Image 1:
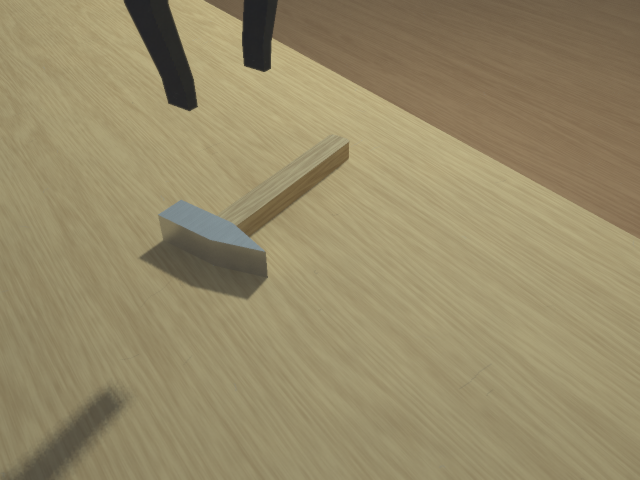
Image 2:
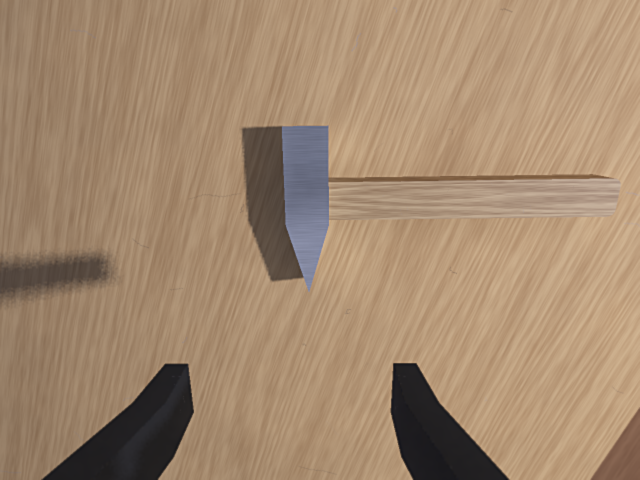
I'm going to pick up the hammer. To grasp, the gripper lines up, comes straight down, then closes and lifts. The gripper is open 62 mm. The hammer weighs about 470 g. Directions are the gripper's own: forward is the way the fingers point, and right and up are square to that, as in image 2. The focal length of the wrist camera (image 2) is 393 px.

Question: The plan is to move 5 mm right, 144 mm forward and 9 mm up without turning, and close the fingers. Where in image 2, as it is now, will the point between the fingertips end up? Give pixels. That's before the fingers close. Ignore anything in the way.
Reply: (316, 234)

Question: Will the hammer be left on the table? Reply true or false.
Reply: false
